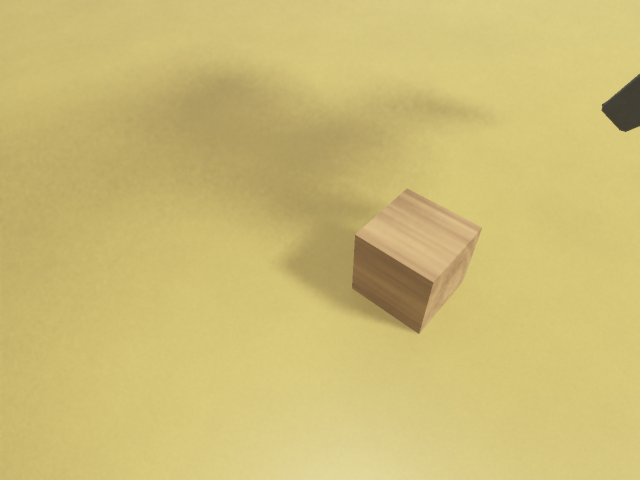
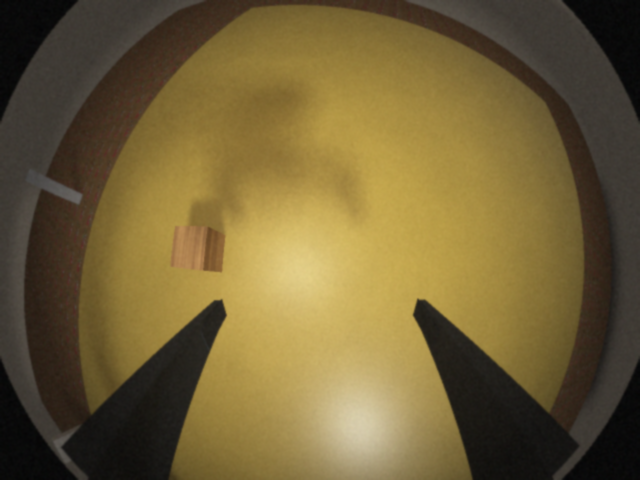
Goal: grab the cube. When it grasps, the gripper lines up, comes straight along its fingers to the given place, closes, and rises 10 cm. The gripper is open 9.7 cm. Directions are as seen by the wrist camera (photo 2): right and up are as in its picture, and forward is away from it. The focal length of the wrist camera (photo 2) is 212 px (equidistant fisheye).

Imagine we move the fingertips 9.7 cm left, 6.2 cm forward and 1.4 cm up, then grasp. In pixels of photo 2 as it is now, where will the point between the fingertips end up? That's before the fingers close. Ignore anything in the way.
[204, 264]

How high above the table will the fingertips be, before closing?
0.9 cm

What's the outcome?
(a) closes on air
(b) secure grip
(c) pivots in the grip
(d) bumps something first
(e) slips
b
